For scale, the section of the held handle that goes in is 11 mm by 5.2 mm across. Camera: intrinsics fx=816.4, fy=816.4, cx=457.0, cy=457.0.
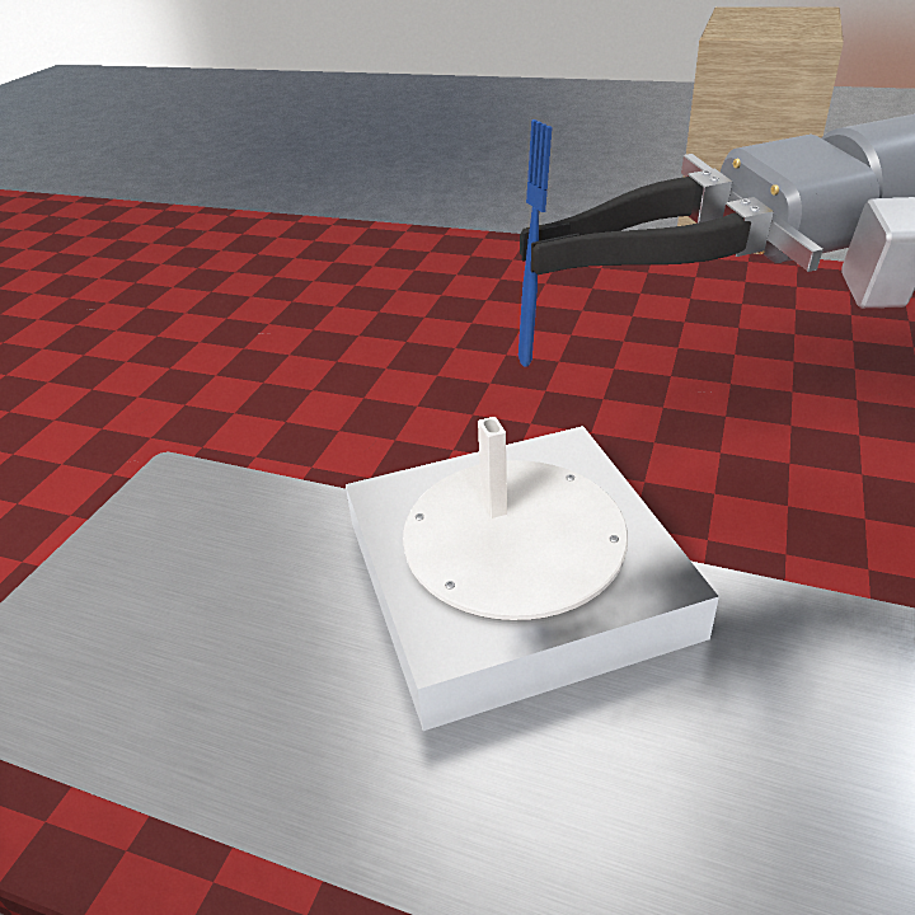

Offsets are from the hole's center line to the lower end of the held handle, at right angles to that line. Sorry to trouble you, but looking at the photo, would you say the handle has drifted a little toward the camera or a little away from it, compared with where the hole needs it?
away
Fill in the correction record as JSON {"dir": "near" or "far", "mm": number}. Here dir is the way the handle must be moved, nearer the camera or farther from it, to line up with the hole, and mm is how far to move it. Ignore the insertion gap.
{"dir": "near", "mm": 21.7}
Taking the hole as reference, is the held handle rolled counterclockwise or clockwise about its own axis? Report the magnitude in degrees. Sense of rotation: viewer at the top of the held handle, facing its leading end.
counterclockwise, 1°
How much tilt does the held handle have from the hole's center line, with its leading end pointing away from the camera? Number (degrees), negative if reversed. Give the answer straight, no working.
-7
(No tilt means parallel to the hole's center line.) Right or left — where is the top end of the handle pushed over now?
It is pushed over to the right.
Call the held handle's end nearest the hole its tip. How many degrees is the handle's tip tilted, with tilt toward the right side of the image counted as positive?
-4°
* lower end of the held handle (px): [524, 364]
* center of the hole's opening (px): [491, 426]
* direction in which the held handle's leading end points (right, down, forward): [-0.02, 0.85, 0.52]
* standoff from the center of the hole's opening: 24.6 mm
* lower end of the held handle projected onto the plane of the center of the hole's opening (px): [524, 402]
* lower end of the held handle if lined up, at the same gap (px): [490, 387]
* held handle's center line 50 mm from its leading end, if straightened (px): [524, 277]
